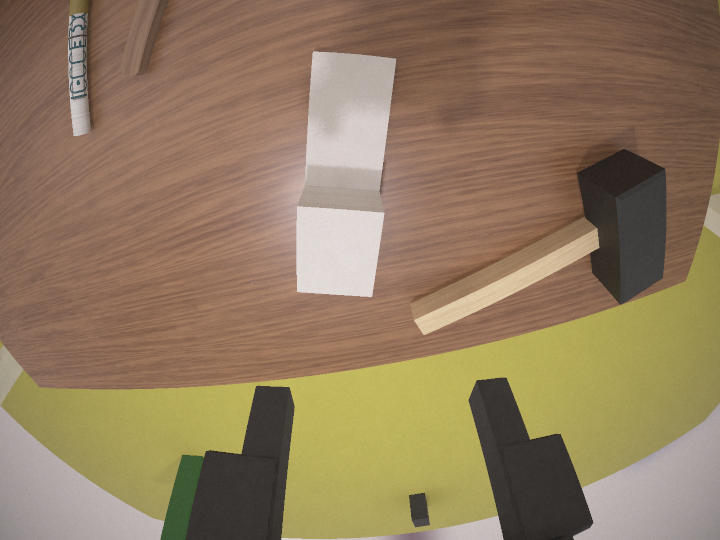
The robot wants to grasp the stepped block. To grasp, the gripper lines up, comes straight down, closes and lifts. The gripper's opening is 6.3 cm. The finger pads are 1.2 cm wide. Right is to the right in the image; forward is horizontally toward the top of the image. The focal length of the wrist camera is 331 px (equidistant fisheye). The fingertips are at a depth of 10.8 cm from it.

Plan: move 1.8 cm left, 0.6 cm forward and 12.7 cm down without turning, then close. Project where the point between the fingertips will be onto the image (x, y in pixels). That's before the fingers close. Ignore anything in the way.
(339, 220)

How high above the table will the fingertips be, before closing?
3.6 cm

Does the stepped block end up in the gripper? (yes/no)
yes
